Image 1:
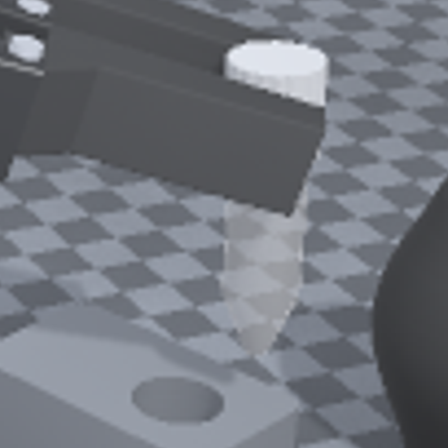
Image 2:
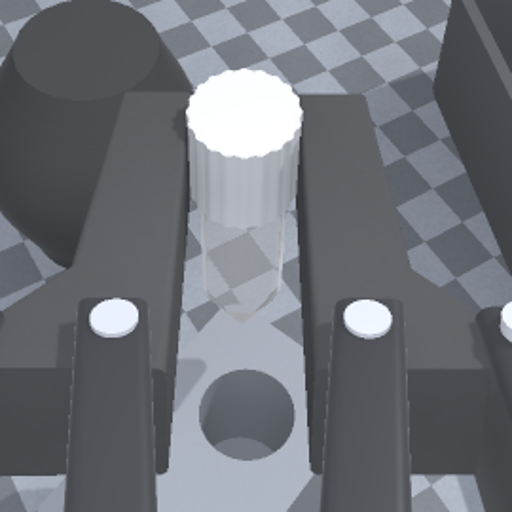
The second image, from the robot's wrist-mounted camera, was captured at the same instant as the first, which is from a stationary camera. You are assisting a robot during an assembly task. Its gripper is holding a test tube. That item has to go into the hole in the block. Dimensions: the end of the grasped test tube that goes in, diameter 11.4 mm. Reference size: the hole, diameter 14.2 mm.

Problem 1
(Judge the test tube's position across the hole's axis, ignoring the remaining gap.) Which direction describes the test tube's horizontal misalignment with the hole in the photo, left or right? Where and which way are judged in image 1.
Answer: Right
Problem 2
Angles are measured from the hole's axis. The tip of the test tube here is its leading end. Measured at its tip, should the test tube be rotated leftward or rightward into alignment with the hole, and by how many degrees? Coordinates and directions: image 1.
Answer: Leftward, 2.5°
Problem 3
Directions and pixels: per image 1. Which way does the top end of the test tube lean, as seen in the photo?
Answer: Left
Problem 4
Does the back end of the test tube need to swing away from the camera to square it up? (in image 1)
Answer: No
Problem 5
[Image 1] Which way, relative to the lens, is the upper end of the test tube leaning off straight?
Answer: Away from the lens
